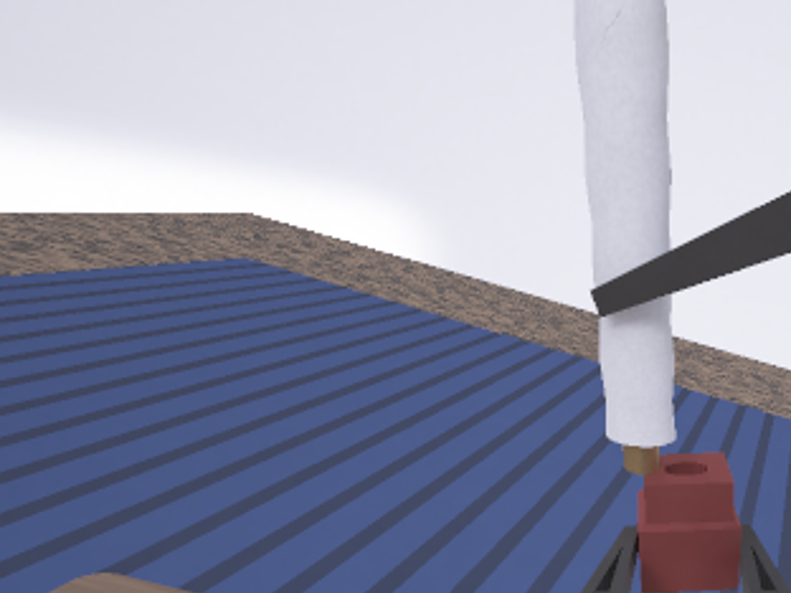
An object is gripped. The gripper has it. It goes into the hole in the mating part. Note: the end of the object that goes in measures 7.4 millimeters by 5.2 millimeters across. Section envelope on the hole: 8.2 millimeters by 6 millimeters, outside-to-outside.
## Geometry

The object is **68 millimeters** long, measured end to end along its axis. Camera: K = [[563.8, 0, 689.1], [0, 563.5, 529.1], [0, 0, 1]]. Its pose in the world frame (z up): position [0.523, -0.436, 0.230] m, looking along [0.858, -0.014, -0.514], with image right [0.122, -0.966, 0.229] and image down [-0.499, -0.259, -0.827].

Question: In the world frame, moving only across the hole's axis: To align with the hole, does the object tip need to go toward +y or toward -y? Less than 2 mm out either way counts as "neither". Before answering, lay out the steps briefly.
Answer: Move to the right ≈ 8.5 mm, along [0.17, -0.96, 0.23]
Move away from the viewer ≈ 0.2 mm, along [0.99, 0.17, -0.04]
y: 8.5 × -0.96 + 0.2 × 0.17 = -8.1 mm
Answer: -y

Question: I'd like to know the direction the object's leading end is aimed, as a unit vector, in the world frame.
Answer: [0.00, -0.23, -0.97]

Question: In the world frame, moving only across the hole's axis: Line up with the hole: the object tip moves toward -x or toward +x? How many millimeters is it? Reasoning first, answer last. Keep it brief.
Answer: Move to the right ≈ 8.5 mm, along [0.17, -0.96, 0.23]
Move away from the viewer ≈ 0.2 mm, along [0.99, 0.17, -0.04]
x: 8.5 × 0.17 + 0.2 × 0.99 = 1.6 mm
Answer: 1.6 mm +x

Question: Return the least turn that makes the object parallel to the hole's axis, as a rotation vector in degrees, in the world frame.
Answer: [0, 0, 0]

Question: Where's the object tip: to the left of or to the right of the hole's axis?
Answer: Left

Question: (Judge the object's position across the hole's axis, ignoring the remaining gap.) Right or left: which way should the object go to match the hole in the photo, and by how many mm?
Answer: Right, 8.5 mm

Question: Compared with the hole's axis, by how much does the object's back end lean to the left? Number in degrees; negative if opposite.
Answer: 0

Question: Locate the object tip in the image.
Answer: (641, 468)

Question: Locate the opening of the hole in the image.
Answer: (686, 467)

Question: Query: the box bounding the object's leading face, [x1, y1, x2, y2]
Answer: [624, 462, 659, 475]

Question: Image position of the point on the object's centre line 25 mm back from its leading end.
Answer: (635, 333)

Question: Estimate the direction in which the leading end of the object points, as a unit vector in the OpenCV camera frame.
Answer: [0.00, 0.86, 0.50]

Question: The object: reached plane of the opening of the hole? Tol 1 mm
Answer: Yes

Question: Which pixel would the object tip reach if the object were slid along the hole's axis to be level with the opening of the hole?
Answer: (642, 469)

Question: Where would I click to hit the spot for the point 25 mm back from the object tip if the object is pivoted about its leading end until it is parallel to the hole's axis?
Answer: (635, 333)
